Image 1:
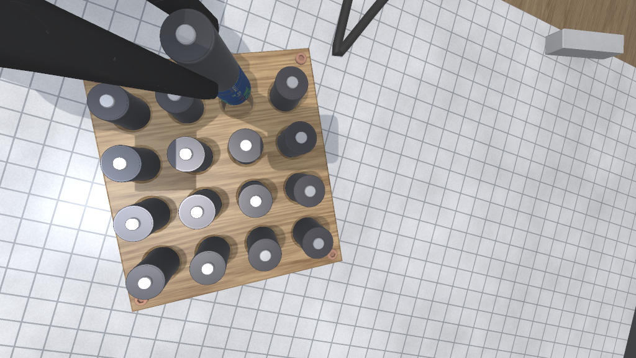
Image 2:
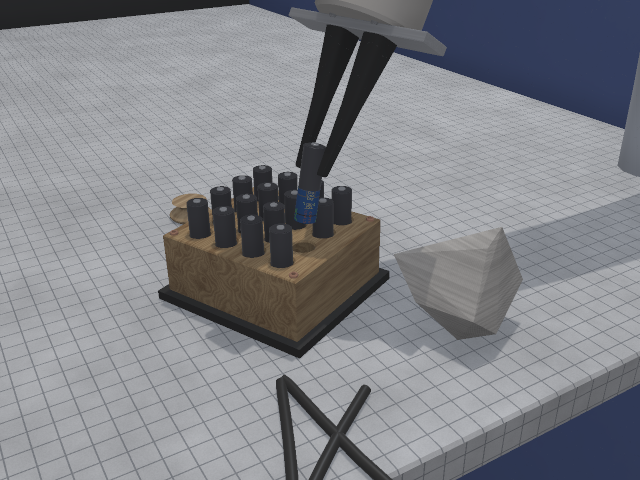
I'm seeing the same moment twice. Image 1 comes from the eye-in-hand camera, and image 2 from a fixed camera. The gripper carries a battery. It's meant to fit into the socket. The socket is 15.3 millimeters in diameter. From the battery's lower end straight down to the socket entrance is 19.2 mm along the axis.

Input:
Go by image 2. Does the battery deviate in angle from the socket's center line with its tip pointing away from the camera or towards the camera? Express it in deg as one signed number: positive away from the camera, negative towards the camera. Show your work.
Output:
Tip at (304, 220)
50 mm back along its center line: (315, 145)
If it were straight, that would be at (303, 147)
The difference has a component of 3.8 px away from the camera
At about 0.57 px/mm, that's 3.8 / 0.57 = 6.7 mm
Its rear end leans asin(6.7 / 50) = 8° that way, so its tip points towards the camera
Answer: -8
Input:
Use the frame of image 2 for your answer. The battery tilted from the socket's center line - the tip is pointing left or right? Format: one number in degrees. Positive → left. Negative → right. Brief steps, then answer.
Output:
Tip at (304, 220)
50 mm back along its center line: (315, 145)
If it were straight, that would be at (303, 147)
The difference has a component of 11.9 px right
At about 1.61 px/mm, that's 11.9 / 1.61 = 7.4 mm
Its rear end leans asin(7.4 / 50) = 9° that way, so its tip points left
Answer: 9
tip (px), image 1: (234, 88)
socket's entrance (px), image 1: (237, 100)
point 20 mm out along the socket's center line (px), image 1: (236, 90)
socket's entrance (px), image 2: (303, 246)
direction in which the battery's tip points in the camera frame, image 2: [-0.14, 0.93, 0.34]
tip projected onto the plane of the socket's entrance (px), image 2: (305, 246)
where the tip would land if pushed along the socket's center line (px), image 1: (235, 98)
